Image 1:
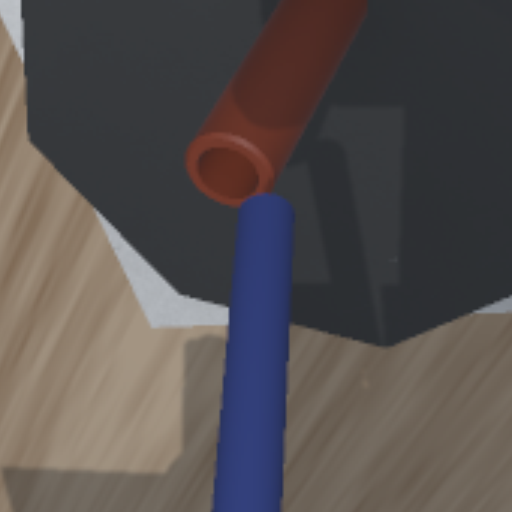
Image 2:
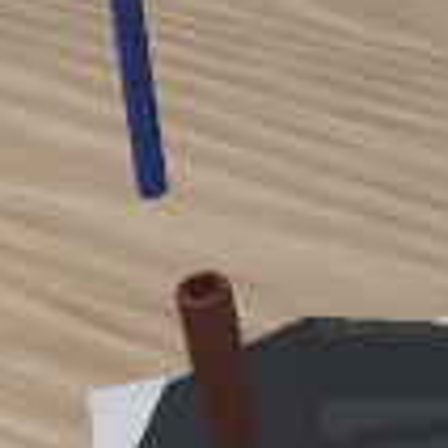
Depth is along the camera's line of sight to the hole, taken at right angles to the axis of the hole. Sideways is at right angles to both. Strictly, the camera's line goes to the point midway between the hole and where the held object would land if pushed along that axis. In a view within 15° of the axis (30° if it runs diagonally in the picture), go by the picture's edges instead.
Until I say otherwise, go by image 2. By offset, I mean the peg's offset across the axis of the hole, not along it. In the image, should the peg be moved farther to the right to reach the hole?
Yes

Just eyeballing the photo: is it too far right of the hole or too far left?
It's too far left.

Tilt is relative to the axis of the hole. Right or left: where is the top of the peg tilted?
right

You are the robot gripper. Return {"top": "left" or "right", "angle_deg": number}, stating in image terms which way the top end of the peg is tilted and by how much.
{"top": "right", "angle_deg": 5}

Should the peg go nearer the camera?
Yes

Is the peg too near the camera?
No

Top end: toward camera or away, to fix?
toward

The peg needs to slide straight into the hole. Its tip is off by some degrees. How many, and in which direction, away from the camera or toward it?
16 degrees, toward the camera.
